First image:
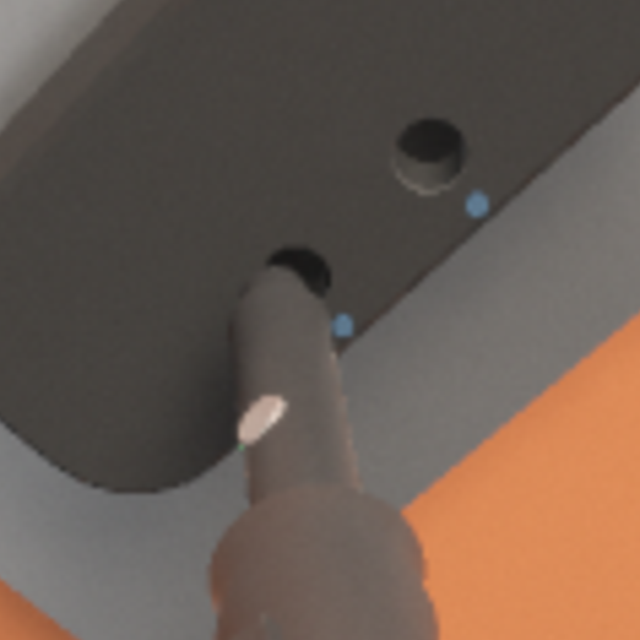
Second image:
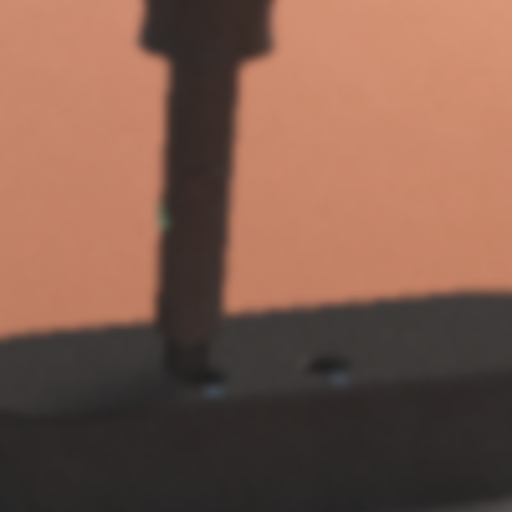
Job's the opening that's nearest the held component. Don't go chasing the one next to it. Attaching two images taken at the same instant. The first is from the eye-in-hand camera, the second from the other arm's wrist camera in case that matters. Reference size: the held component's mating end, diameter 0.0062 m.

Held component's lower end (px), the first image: (273, 295)
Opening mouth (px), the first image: (296, 280)
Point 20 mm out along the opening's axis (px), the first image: (291, 384)
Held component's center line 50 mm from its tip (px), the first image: (324, 623)
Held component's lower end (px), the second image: (185, 368)
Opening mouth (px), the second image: (202, 377)
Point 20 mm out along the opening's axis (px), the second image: (201, 232)
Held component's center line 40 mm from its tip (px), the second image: (203, 76)
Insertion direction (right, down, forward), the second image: [0.05, 0.90, 0.43]
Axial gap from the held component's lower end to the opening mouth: 1.3 mm
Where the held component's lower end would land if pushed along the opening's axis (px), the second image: (185, 376)
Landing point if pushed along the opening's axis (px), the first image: (274, 289)

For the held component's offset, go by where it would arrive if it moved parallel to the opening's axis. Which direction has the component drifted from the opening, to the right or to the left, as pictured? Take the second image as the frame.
It has drifted to the left.

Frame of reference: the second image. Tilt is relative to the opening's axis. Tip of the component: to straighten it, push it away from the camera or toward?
Toward

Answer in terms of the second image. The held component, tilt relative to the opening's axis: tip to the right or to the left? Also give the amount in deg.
Left, 4 deg

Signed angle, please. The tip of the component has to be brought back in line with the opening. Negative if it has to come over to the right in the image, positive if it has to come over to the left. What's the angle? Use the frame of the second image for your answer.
-4°

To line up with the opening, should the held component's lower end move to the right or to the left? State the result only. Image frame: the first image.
Right

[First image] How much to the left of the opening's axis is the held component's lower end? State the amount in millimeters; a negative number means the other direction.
2.0
